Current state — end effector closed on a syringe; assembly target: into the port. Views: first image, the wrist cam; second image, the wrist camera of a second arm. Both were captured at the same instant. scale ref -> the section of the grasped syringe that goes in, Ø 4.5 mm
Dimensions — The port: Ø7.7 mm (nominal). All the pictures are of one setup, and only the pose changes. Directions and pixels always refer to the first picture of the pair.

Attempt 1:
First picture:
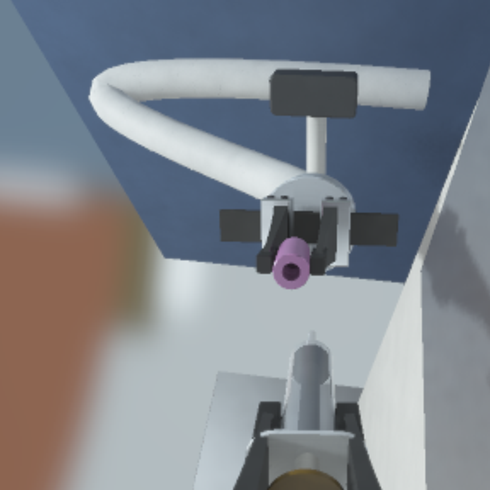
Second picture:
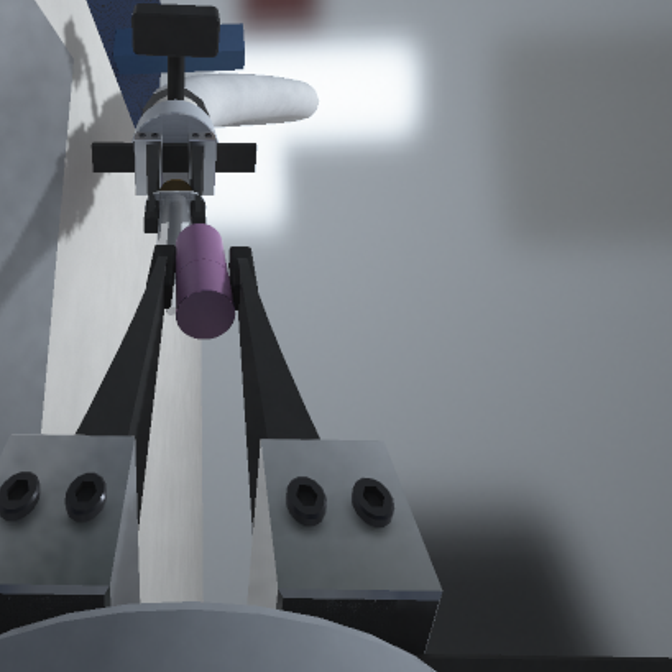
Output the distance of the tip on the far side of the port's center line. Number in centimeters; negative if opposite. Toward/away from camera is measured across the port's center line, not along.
2.65
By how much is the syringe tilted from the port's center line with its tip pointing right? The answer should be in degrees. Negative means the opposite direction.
1
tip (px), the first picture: [312, 334]
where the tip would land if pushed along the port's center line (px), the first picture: [312, 333]
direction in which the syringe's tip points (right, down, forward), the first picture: [0.01, -0.30, 0.95]
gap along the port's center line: 0.10 cm

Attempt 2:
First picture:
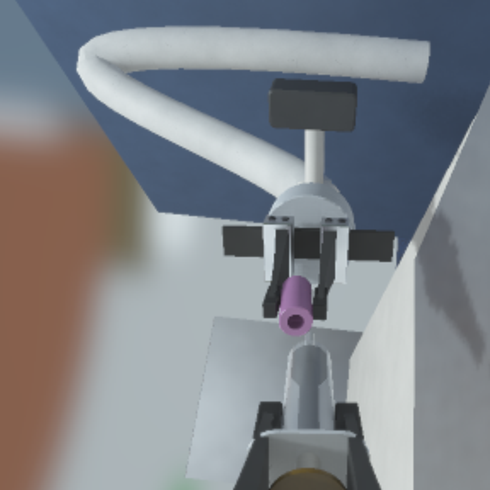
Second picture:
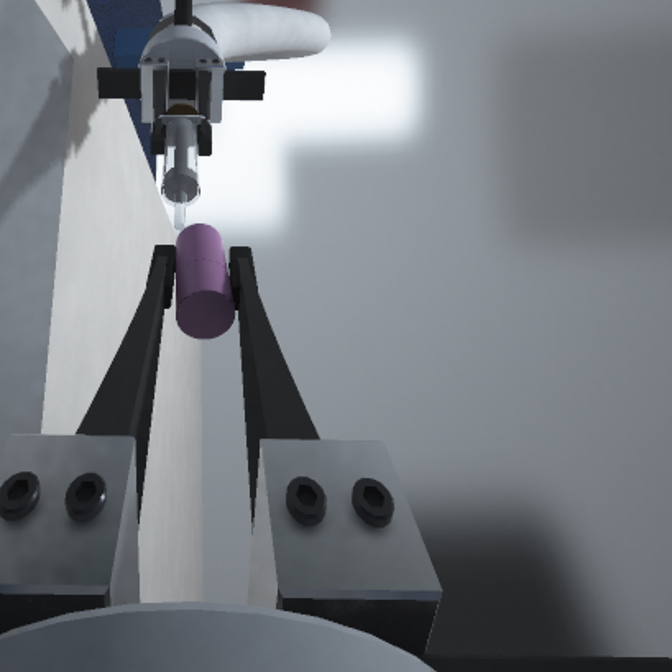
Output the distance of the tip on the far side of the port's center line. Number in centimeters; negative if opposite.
0.00
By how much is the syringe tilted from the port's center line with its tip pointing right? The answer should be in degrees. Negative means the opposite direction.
1
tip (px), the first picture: [309, 335]
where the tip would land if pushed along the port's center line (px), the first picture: [309, 322]
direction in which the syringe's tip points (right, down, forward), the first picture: [-0.01, -0.29, 0.96]
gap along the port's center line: 1.13 cm

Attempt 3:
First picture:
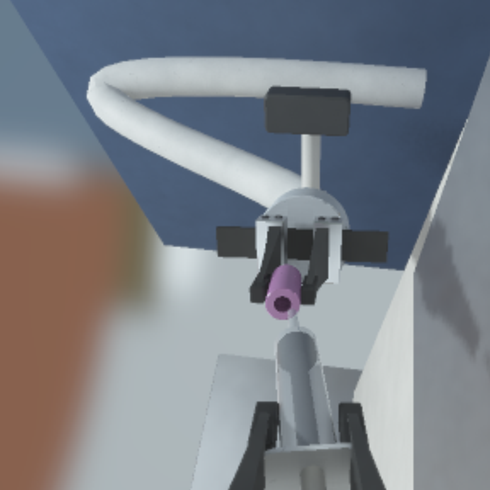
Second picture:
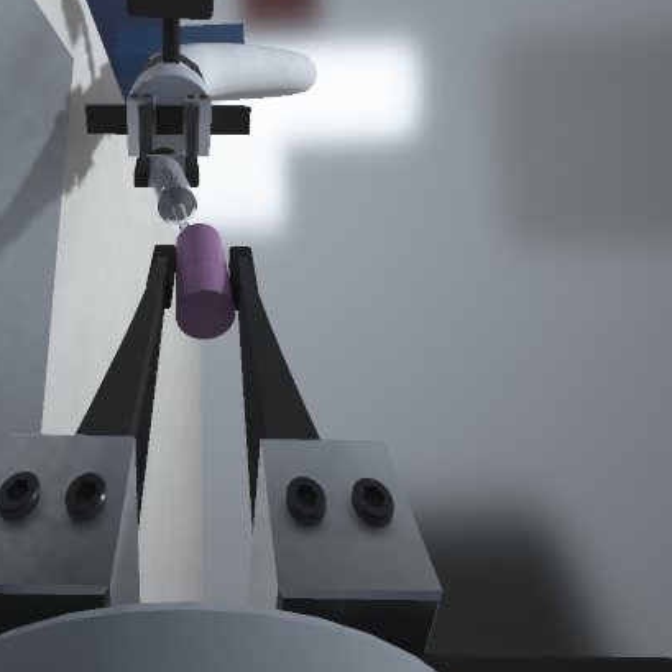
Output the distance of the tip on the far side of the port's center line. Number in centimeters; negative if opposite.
-0.11
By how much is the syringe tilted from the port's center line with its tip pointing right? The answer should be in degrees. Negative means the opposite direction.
-7
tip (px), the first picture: [292, 312]
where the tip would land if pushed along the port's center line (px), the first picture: [293, 303]
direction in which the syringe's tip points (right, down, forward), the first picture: [-0.11, -0.46, 0.88]
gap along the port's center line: 1.01 cm
